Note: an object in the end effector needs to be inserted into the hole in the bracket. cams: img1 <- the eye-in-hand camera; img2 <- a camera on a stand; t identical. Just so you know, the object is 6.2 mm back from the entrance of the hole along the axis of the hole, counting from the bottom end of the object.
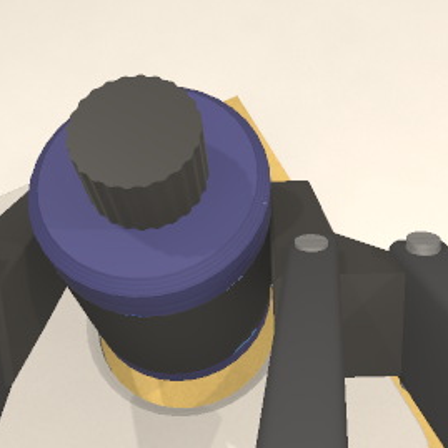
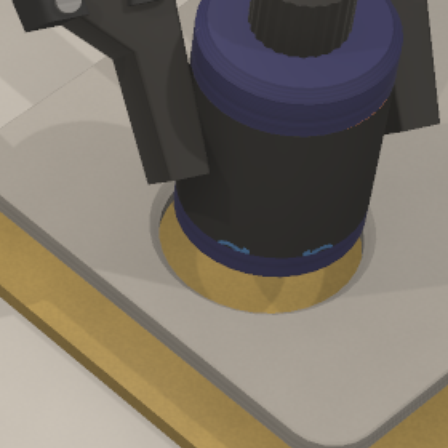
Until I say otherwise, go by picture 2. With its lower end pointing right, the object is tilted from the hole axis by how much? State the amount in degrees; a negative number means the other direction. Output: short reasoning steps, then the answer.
Lower end at (268, 210)
50 mm back along its center line: (300, 18)
If it were straight, that would be at (300, 18)
The difference has a component of 0.0 px left
At about 5.84 px/mm, that's 0.0 / 5.84 = 0.0 mm
Its top leans asin(0.0 / 50) = 0° that way
Final answer: 0

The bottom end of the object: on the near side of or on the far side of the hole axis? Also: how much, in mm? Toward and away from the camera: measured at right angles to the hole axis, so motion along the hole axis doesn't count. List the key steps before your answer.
Picture 2: lower end at (268, 210), hole at (262, 227)
Picture 1: lower end at (184, 295), hole at (187, 311)
Let g be the gap along the axis, d the offset away from picture 2's camera, and s the offset to the right in picture 2
s ≈ 0.6 mm
In picture 2 it looks 3.2 mm out along the axis: 0.67 g + 0.75 d = 3.2
In picture 1 it looks 3.4 mm out along the axis: 0.35 g - 0.66 d + 0.66 s = 3.4
Solving: g = 6.2 mm, d = -1.3 mm
Final answer: near side, 1.3 mm

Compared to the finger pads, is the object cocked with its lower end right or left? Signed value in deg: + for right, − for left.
0
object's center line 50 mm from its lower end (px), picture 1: (147, 172)
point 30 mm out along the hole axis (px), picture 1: (169, 254)
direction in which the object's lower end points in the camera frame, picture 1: [0.01, 0.51, 0.86]
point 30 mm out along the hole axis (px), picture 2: (280, 118)
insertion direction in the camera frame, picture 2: [0.02, 0.58, 0.81]
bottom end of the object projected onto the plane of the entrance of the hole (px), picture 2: (264, 232)
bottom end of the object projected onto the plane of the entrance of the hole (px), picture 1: (187, 305)
